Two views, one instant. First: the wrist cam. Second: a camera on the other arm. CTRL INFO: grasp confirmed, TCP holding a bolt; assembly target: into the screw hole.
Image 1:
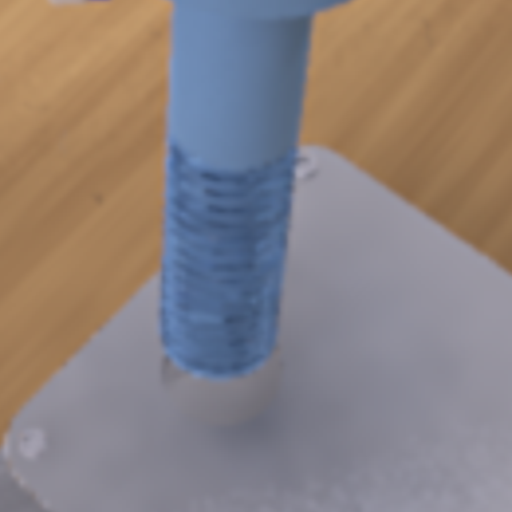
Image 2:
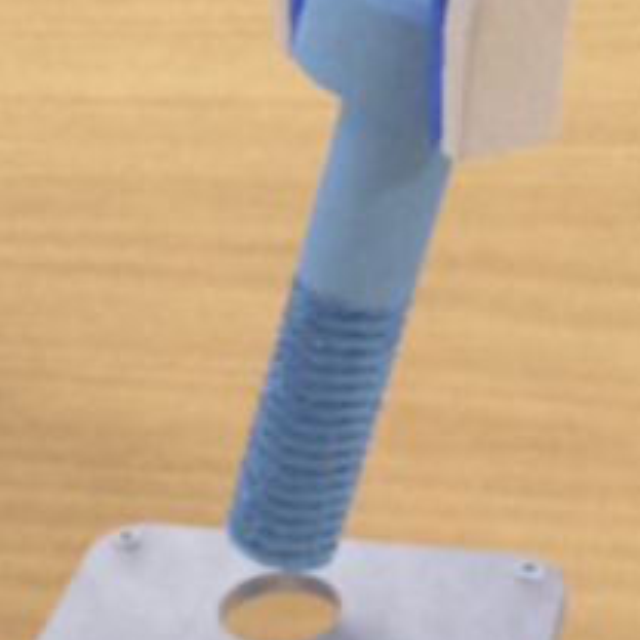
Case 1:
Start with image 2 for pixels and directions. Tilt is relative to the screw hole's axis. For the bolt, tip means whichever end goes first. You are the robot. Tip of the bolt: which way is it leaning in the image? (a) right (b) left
b
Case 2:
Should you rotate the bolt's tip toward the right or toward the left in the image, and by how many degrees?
Toward the right, 19.1°
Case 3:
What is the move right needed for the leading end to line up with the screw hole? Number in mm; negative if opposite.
-1.0
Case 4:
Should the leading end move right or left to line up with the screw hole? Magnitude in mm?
left, 1.0 mm
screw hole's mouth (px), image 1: (222, 369)
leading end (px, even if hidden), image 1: (217, 337)
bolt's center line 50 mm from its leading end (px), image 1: (239, 61)
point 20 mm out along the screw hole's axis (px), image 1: (212, 319)
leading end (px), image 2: (279, 541)
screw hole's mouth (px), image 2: (279, 608)
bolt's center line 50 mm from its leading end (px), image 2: (373, 212)
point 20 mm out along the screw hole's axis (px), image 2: (265, 485)
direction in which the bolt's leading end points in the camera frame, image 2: [-0.22, 0.87, 0.44]
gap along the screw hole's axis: 10.6 mm
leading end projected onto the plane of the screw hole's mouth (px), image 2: (286, 605)
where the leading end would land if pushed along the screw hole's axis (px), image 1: (222, 362)
